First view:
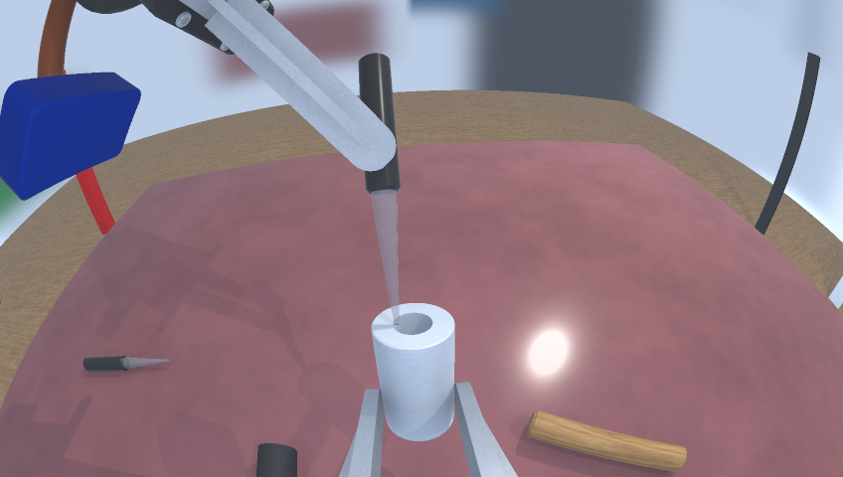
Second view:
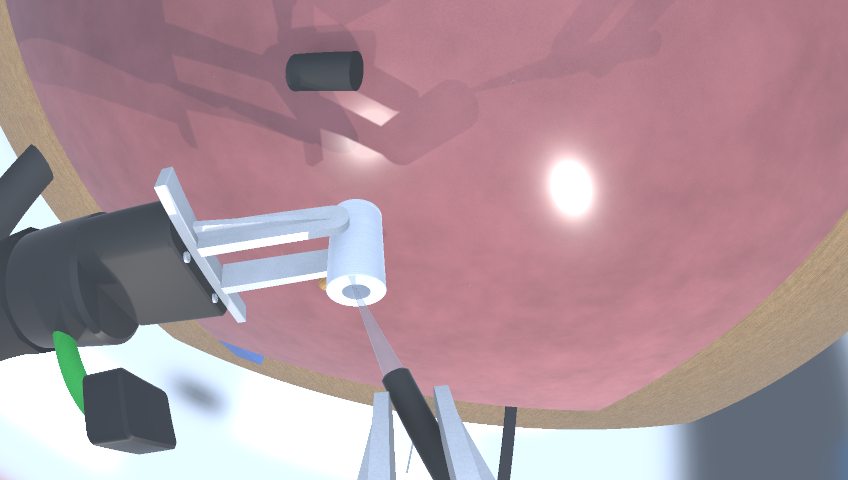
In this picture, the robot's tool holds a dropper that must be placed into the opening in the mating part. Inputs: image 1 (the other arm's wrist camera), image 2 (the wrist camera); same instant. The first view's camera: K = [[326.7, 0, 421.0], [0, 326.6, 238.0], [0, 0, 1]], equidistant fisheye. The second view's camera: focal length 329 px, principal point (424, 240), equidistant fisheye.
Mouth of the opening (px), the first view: (412, 323)
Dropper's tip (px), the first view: (397, 324)
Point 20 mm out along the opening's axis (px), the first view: (408, 264)
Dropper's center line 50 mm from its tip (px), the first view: (381, 162)
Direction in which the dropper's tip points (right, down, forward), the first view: [0.10, 1.00, -0.01]
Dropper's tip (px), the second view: (353, 287)
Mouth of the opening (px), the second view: (356, 292)
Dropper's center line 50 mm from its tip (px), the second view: (405, 396)
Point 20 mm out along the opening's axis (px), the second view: (357, 334)
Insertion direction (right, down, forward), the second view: [-0.13, -0.76, 0.64]
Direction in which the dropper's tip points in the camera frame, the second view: [-0.45, -0.69, 0.57]
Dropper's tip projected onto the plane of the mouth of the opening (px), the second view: (353, 286)
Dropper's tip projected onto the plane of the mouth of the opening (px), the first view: (397, 325)

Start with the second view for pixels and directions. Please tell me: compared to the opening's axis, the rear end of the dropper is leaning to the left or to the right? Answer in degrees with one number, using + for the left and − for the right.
-19.5

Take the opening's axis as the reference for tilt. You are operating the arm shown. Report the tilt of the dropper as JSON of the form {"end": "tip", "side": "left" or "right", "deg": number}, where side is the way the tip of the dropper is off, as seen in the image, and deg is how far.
{"end": "tip", "side": "left", "deg": 19.5}

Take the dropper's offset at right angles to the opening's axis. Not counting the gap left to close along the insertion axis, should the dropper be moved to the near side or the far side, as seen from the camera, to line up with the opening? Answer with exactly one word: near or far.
far

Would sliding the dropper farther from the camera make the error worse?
No

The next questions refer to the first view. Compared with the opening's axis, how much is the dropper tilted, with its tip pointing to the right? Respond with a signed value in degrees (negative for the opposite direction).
1.3
